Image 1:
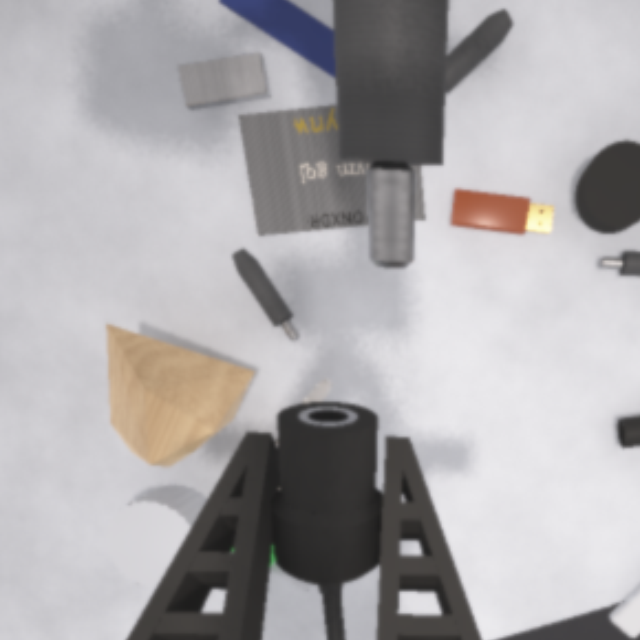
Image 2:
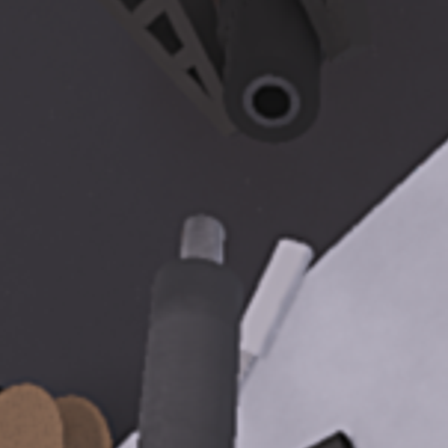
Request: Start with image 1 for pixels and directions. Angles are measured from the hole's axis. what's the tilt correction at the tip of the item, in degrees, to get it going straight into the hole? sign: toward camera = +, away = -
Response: +2°
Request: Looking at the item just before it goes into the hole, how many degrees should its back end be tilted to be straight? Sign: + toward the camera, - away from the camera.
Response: -2°
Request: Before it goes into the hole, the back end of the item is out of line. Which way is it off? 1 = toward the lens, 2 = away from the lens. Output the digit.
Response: 1
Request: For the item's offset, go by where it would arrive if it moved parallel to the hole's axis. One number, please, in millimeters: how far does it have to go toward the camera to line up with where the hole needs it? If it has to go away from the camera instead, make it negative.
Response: -4 mm
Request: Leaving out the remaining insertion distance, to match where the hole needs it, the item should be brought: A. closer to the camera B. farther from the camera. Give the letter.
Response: B
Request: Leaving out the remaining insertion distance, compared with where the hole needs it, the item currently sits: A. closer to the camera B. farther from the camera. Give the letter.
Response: A
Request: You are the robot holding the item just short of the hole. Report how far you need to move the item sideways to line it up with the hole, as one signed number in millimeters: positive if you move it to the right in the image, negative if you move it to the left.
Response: -8 mm
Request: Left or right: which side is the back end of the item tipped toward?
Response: Left
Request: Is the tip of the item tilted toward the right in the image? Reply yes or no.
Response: yes
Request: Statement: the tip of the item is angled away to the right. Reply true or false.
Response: true
